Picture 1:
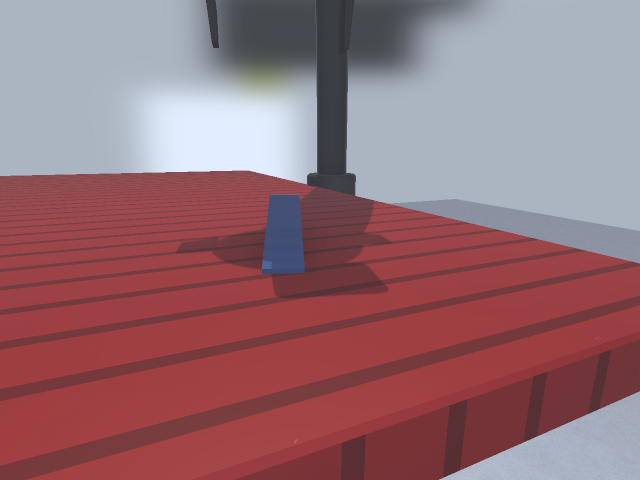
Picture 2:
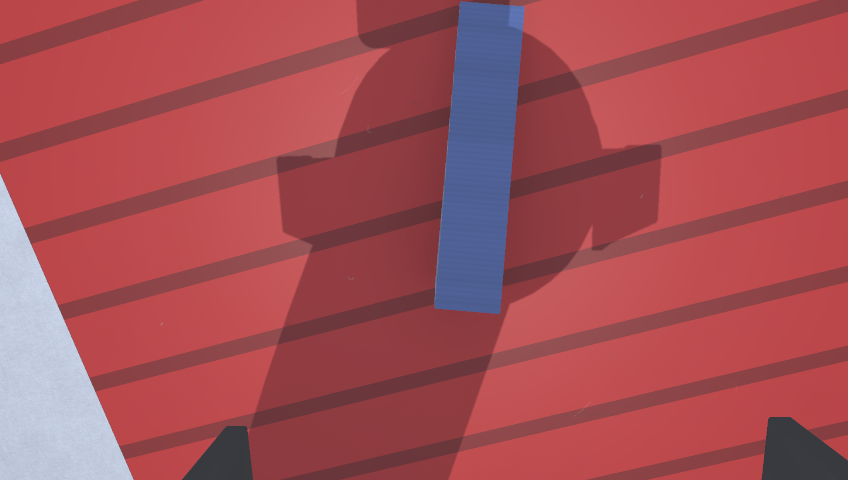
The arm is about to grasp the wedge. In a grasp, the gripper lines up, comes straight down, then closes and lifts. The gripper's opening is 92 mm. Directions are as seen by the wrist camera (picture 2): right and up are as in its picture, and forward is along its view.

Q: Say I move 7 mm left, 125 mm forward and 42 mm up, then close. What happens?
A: It's held firmly, and lifts cleanly.

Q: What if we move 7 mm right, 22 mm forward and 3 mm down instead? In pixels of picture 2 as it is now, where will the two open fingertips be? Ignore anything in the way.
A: (315, 443) and (734, 437)
